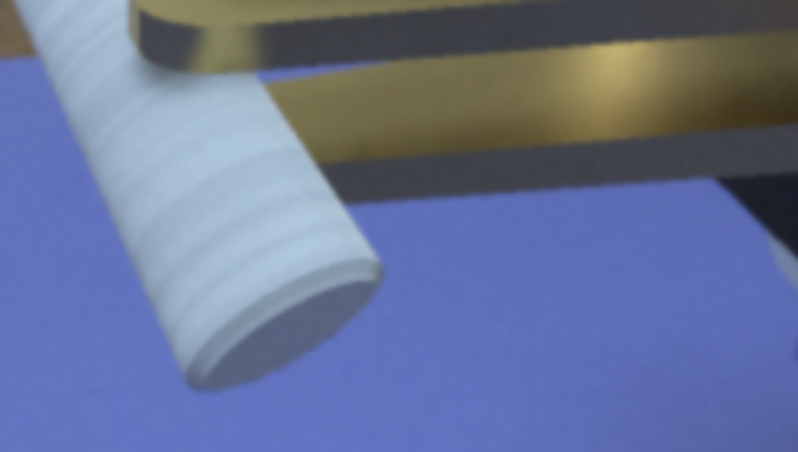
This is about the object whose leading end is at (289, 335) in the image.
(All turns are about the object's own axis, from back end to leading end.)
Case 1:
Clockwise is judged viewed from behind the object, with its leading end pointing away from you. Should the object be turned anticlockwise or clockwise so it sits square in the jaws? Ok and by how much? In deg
Anticlockwise, 30°

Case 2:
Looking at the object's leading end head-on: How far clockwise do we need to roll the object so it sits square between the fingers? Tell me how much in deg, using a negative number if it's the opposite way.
30

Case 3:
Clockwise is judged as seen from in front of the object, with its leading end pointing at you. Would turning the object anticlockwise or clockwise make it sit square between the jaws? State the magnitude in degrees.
Clockwise, 30°

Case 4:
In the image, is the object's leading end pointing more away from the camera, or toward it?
Toward
